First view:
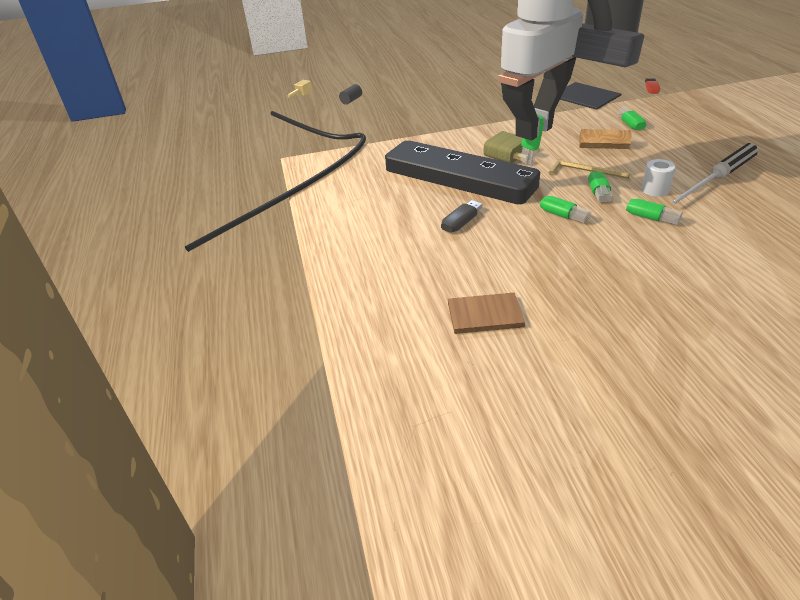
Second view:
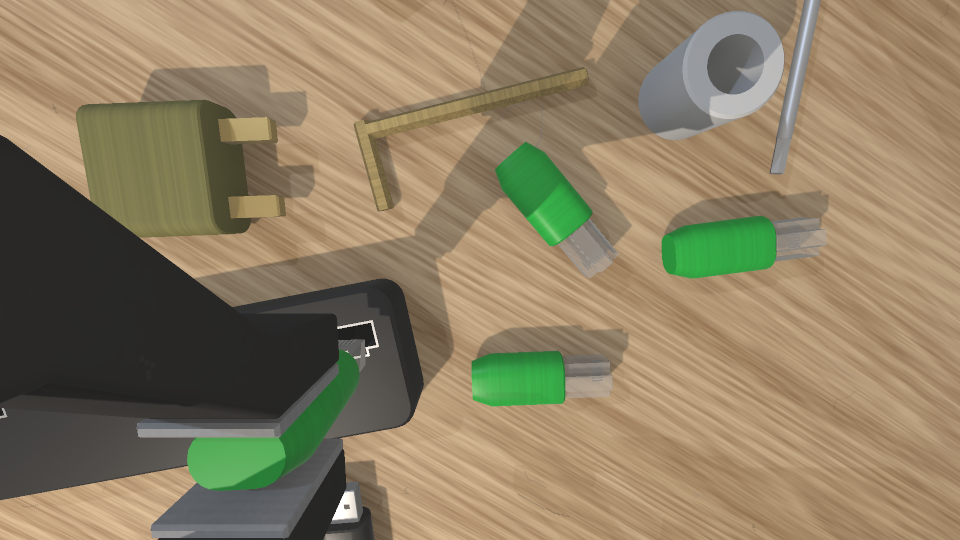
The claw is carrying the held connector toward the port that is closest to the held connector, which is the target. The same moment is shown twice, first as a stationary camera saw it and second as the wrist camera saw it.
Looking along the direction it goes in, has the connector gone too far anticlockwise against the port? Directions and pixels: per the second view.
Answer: No

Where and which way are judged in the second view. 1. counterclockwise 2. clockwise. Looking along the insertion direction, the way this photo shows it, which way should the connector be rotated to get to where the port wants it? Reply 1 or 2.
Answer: 1

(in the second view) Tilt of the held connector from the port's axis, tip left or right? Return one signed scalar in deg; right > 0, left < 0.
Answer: -5

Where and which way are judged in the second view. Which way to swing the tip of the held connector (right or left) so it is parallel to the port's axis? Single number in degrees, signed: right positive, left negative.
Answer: 5

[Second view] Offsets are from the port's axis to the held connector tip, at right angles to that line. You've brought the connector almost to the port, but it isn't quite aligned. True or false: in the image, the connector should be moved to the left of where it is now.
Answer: True

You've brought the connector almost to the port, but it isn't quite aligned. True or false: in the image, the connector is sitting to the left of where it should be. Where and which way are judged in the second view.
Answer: False

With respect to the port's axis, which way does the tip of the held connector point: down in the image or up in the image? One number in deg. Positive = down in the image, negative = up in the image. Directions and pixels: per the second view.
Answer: 4

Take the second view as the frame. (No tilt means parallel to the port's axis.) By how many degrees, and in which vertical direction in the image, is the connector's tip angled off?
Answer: 4° down

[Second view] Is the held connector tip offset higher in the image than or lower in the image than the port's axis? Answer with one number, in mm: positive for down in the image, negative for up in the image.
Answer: -0.4

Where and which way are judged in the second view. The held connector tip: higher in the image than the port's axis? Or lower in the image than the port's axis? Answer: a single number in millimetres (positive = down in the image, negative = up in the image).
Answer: -0.4
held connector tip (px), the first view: x=527, y=161
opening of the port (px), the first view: x=524, y=172
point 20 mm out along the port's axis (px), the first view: x=526, y=153
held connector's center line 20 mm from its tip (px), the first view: x=531, y=141
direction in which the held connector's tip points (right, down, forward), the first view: [-0.04, 0.76, 0.65]
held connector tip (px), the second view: x=342, y=352
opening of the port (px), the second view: x=353, y=337
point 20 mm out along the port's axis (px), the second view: x=322, y=366
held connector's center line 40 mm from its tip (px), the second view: x=255, y=440
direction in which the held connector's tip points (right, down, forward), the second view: [-0.08, -0.07, 0.99]
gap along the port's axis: 12.1 mm
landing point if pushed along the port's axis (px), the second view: x=359, y=336
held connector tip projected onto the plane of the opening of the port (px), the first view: x=526, y=173

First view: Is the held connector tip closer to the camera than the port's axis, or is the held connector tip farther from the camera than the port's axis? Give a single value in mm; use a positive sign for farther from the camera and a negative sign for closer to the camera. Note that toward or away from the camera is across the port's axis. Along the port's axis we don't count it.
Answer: -0.5

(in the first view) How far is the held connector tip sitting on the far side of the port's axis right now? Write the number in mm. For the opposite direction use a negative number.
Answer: -0.5
